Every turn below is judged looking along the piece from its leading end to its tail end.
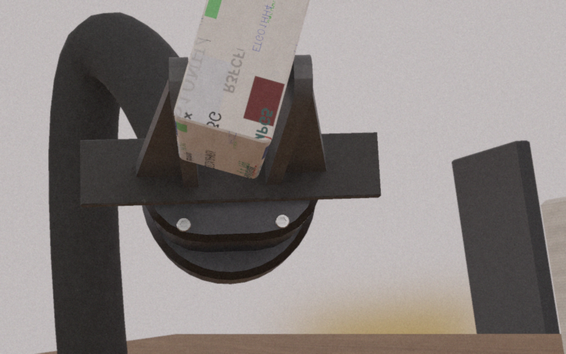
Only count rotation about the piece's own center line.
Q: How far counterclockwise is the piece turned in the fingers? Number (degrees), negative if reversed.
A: -17
